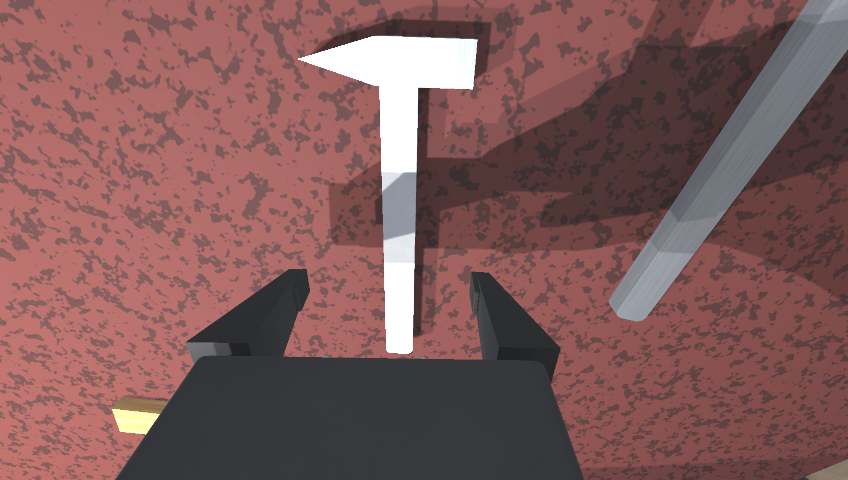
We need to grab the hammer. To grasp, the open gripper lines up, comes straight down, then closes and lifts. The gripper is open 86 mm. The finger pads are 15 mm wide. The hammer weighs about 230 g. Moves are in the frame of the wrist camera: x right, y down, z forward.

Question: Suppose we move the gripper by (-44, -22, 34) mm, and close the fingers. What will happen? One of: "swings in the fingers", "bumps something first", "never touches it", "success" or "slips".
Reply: bumps something first

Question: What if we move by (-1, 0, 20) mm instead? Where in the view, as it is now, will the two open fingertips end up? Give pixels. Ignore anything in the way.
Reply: (317, 276) and (464, 278)

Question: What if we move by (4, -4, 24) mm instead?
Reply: (327, 269) and (471, 271)

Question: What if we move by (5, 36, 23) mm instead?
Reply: (328, 337) and (473, 339)

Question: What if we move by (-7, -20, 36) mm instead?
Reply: (314, 241) and (451, 244)

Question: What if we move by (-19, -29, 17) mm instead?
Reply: (283, 226) and (432, 228)

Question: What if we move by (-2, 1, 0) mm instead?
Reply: (304, 281) and (465, 284)

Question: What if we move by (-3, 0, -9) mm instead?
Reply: (296, 281) and (466, 284)
